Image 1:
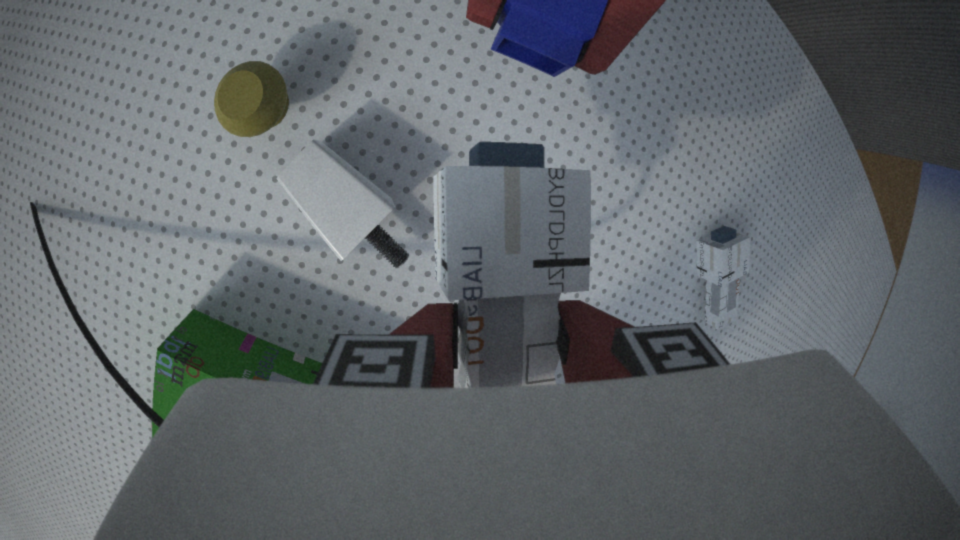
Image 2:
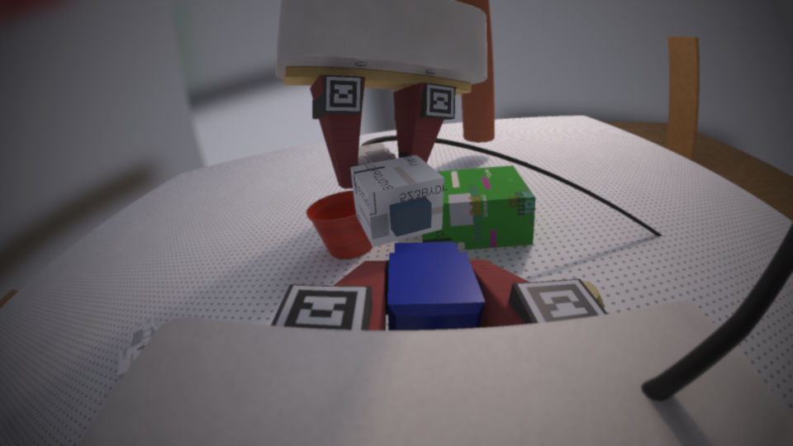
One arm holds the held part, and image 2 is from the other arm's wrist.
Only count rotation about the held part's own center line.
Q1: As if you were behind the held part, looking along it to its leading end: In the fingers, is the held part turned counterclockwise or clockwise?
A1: Clockwise
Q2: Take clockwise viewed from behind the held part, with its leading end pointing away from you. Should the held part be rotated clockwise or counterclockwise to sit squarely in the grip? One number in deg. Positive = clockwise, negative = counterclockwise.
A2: -10
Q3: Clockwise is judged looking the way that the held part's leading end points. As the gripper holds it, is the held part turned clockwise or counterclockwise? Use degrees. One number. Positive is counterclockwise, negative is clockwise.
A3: -10
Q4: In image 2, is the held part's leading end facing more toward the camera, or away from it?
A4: Toward
